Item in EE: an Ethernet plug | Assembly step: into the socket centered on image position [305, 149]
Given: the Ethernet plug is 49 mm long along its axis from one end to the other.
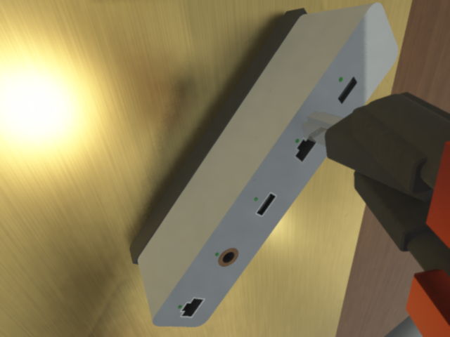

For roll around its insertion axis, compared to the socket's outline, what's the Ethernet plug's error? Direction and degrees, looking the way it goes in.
Clockwise 29°
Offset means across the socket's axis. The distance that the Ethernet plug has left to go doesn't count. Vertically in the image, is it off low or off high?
High
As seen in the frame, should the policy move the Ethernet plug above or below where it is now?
Below
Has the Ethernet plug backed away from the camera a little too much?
No
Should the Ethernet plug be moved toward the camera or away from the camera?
away from the camera
